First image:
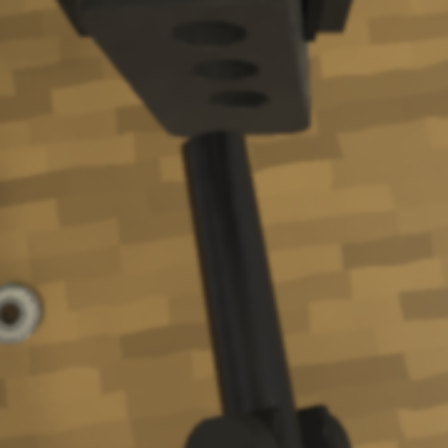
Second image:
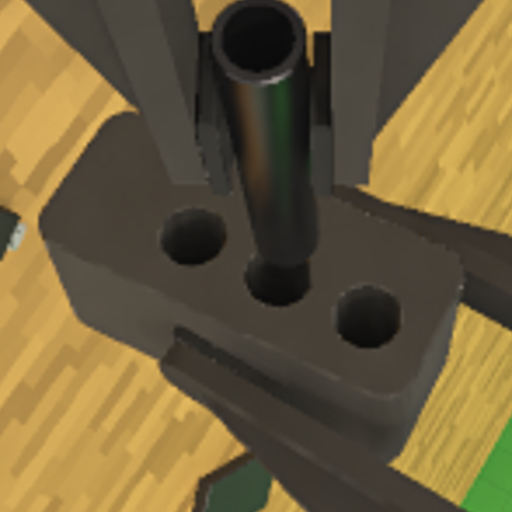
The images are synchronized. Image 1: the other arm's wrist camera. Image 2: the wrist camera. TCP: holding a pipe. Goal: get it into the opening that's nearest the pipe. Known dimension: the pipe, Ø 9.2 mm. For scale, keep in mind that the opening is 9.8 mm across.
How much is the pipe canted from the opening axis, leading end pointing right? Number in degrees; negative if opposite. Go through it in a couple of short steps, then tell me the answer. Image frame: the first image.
Leading end at (213, 143)
30 mm back along its center line: (251, 367)
If it were straight, that would be at (212, 372)
The difference has a component of 39.1 px right
At about 7.95 px/mm, that's 39.1 / 7.95 = 4.9 mm
Its rear end leans asin(4.9 / 30) = 9° that way, so its leading end points left
Answer: -9

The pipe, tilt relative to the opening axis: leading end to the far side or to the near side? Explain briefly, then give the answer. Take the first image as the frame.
If it were straight, the pipe would be seen about 76° from end-on
It's seen about 70° from end-on
Its rear end leans 76 - 70 = 6° to the near side, so its leading end points to the far side
Answer: far side

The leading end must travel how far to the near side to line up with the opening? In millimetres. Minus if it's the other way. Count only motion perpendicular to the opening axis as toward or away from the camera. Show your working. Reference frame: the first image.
The first image: leading end at (213, 143), opening at (225, 71)
The second image: leading end at (286, 235), opening at (278, 275)
Let g be the gap along the axis, d the offset away from the first image's camera, and s the offset to the right in the first image
s ≈ -1.7 mm
In the first image it looks 9.9 mm out along the axis: 0.95 g + 0.32 d = 9.9
In the second image it looks 1.6 mm across the axis (right is positive): -0.76 d - 0.65 s = 1.6
Solving: g = 10.6 mm, d = -0.7 mm
Answer: -0.7
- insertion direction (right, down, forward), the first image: [-0.01, -0.94, 0.34]
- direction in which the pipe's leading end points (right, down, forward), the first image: [-0.18, -0.89, 0.43]
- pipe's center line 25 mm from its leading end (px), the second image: (278, 177)
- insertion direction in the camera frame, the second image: [0.01, 0.50, 0.86]
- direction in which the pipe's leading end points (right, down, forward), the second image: [0.02, 0.32, 0.95]
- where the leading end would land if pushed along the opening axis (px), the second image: (289, 268)
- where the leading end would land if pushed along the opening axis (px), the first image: (213, 69)

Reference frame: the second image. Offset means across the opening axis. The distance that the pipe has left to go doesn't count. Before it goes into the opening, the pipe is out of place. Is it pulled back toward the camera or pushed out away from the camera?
Pushed out

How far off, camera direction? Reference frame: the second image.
0.9 mm too far from the camera.
